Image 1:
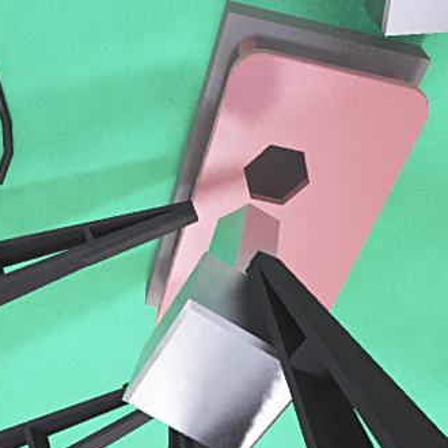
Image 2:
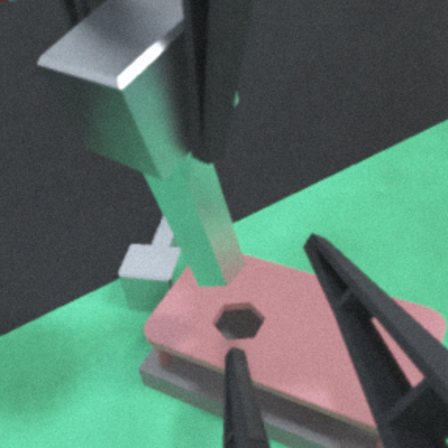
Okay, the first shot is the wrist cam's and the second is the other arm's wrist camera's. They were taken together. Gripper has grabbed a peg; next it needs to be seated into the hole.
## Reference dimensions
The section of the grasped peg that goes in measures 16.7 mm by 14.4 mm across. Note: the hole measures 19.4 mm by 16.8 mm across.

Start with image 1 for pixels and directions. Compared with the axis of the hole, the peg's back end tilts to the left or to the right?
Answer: left

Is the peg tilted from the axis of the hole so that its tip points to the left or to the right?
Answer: right

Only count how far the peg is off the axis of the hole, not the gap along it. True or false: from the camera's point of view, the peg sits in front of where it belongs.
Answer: True

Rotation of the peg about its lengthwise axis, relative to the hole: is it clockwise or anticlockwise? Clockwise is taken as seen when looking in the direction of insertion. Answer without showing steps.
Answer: clockwise

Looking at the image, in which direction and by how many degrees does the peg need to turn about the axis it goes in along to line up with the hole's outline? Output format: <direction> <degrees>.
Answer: counterclockwise 14.2

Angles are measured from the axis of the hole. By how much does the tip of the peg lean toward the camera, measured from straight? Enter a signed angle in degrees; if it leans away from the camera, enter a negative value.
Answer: -11.2°

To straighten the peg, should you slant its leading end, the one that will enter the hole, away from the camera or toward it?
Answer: toward

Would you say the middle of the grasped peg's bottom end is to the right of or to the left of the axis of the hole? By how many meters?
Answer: left, 0.0099 m

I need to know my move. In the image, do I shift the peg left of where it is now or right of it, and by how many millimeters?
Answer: Right of it, 9.9 mm

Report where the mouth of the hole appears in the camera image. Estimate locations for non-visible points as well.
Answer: [276, 175]

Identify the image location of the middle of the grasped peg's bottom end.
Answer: [248, 236]

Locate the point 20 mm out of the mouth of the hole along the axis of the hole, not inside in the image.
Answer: [285, 211]

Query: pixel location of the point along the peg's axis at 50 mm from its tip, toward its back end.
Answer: [225, 339]

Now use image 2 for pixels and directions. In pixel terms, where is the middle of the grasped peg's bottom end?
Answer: [217, 265]

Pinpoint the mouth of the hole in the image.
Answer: [238, 320]

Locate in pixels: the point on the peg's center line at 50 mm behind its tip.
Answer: [154, 113]

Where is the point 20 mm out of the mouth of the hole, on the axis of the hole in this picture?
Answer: [236, 281]

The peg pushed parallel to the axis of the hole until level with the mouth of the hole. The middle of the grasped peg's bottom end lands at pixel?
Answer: [223, 343]

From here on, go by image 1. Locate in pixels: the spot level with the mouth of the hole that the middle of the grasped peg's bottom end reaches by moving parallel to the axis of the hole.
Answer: [237, 166]
